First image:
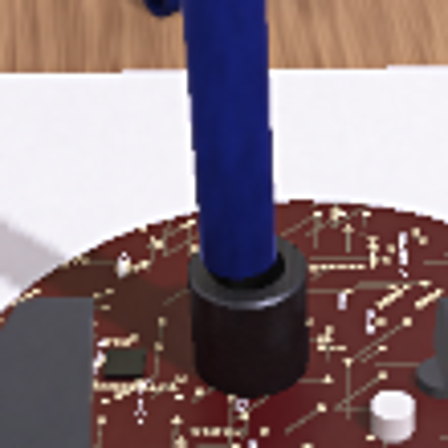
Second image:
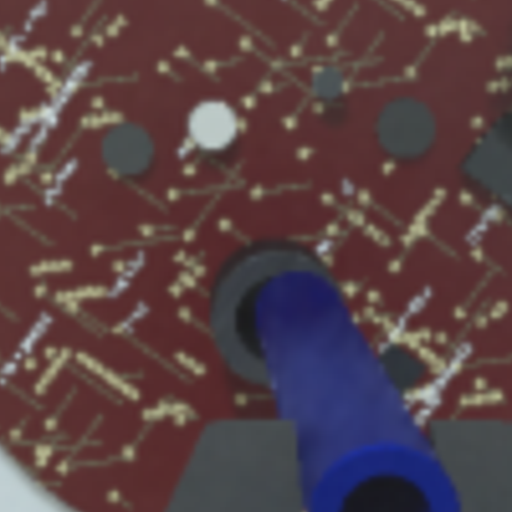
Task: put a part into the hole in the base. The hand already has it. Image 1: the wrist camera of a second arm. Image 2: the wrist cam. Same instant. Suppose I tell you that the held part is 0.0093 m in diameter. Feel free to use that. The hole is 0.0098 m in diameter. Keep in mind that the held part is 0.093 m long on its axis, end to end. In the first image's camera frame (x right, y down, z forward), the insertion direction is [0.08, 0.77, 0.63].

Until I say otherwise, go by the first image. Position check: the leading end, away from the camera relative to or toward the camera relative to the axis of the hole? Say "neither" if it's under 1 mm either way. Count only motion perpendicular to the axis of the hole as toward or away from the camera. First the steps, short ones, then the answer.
Leading end at (238, 253), hole at (246, 266)
Gap along the axis ≈ 3.7 mm
Pushed straight in, it lands at (239, 277)
Its miss has a component of 10.5 px toward the camera
Scale that way ≈ 5.15 px/mm
Offset = 10.5 / 5.15 = 2.0 mm
So: Toward
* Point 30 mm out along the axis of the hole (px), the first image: (236, 62)
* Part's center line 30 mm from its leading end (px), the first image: (226, 45)
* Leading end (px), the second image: (298, 313)
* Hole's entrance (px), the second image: (279, 320)
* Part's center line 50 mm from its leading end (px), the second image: (333, 395)
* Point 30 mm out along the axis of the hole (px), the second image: (293, 364)
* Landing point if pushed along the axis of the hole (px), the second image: (297, 308)
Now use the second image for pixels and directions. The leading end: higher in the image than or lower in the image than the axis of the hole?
Higher
